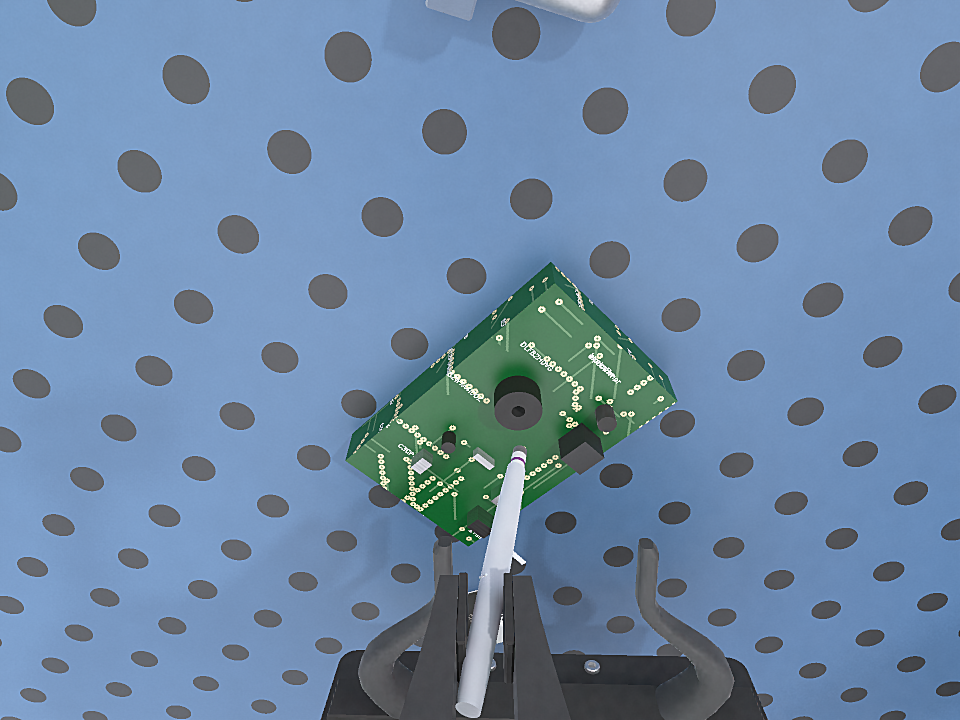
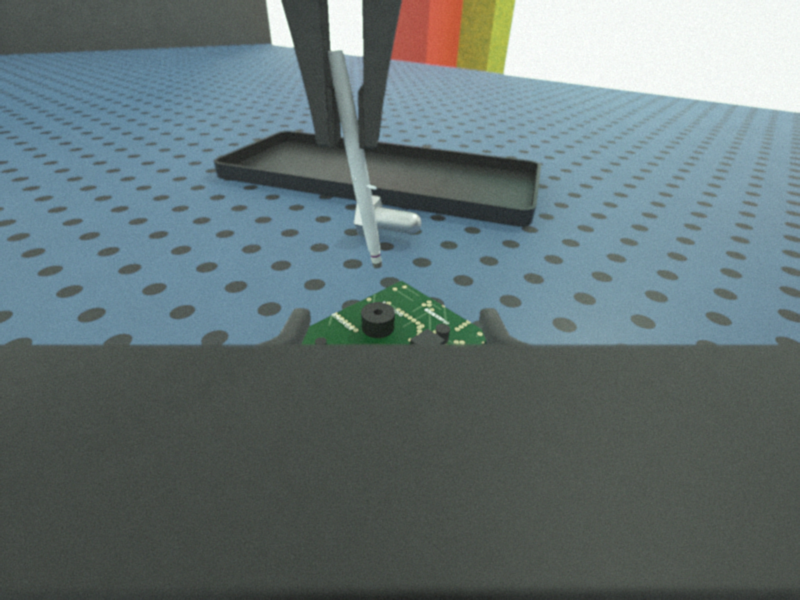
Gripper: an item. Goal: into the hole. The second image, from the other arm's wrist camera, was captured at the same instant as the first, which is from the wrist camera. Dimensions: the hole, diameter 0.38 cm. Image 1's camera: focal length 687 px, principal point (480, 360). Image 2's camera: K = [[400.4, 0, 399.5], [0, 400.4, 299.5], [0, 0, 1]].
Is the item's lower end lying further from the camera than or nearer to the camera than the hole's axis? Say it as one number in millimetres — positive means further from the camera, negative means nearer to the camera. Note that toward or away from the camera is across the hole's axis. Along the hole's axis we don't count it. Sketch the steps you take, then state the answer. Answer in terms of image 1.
Image 1: tip at (520, 450), hole at (518, 411)
Image 2: tip at (377, 266), hole at (378, 312)
Let g be the gap along the axis, d the offset away from image 1's camera, and s the offset to the right in image 1
s ≈ -0.1 mm
In image 1 it looks 9.8 mm out along the axis: 0.6 g + 0.8 d = 9.8
In image 2 it looks 16.9 mm out along the axis: 0.79 g - 0.62 d = 16.9
Solving: g = 19.5 mm, d = -2.4 mm
=> -2.4
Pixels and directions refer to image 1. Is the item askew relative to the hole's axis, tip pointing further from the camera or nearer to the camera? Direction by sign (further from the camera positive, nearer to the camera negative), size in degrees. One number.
+1
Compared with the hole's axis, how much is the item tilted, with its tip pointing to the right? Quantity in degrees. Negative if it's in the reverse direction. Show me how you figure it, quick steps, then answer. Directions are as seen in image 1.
Tip at (520, 450)
50 mm back along its center line: (486, 618)
If it were straight, that would be at (530, 622)
The difference has a component of 43.8 px to the left
At about 5.26 px/mm, that's 43.8 / 5.26 = 8.3 mm
Its tail end leans asin(8.3 / 50) = 10° that way, so its tip points to the right
=> +10
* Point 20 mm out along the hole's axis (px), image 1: (521, 459)
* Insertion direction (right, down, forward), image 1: [0.01, -0.54, 0.84]
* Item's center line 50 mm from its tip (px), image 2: (349, 122)
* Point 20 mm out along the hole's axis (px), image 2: (378, 268)
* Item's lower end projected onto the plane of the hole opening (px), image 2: (377, 308)
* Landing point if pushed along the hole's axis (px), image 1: (517, 404)
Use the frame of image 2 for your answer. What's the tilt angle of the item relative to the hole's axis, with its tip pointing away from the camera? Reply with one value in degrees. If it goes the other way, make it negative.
-1
